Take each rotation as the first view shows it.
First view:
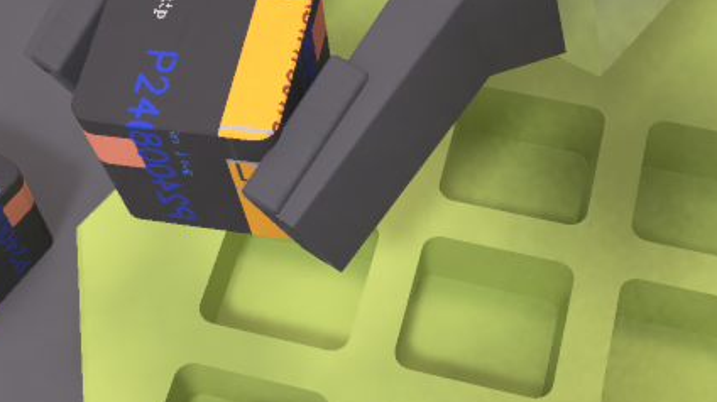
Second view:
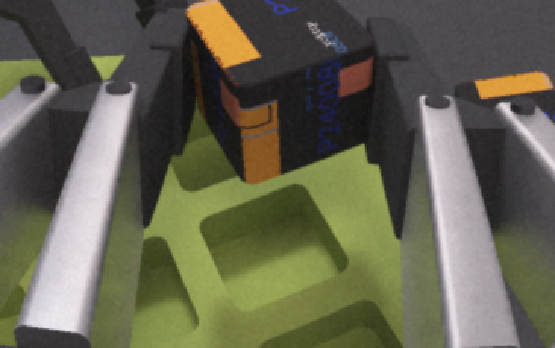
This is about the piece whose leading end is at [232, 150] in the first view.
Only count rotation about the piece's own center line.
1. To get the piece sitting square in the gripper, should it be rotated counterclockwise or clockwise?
clockwise

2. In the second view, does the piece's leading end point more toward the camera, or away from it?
away
